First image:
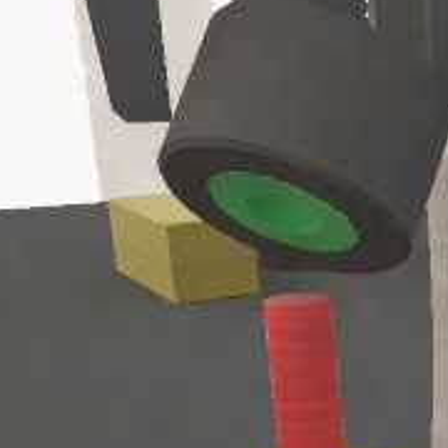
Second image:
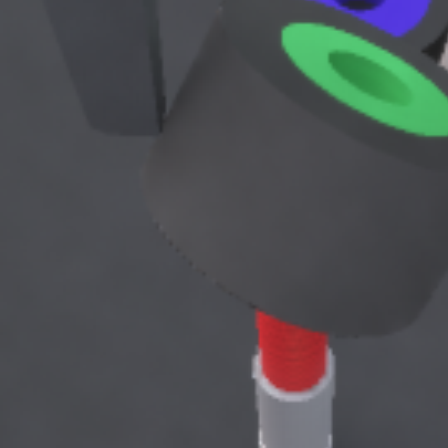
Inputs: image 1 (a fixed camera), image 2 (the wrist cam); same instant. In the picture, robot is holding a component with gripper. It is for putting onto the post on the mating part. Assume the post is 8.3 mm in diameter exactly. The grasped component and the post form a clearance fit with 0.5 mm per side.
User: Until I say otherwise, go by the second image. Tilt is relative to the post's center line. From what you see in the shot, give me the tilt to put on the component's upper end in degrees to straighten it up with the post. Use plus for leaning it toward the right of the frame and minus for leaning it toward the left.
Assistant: -26.8°
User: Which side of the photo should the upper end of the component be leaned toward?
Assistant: The left.
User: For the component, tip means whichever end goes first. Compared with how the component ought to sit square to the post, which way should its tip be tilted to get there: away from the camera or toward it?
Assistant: Away from the camera
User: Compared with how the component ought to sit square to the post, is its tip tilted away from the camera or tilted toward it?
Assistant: Toward it
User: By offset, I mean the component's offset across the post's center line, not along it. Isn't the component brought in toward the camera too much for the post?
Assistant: Yes
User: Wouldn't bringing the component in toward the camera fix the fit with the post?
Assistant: No
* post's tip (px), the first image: [296, 299]
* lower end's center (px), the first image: [283, 214]
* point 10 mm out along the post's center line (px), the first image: [288, 219]
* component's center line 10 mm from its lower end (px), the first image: [308, 142]
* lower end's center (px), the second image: [283, 236]
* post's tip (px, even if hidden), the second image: [291, 274]
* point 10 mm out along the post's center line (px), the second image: [290, 229]
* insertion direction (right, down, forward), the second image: [-0.07, 0.61, 0.79]
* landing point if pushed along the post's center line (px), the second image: [284, 285]
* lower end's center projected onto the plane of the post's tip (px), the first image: [292, 302]
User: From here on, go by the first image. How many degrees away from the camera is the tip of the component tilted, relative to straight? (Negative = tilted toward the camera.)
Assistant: -32.1°
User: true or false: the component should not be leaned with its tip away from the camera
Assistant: false
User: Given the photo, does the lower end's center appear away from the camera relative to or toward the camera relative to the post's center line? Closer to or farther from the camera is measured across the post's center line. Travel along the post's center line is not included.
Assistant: toward
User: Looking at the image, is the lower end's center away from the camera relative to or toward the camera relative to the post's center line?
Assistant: toward
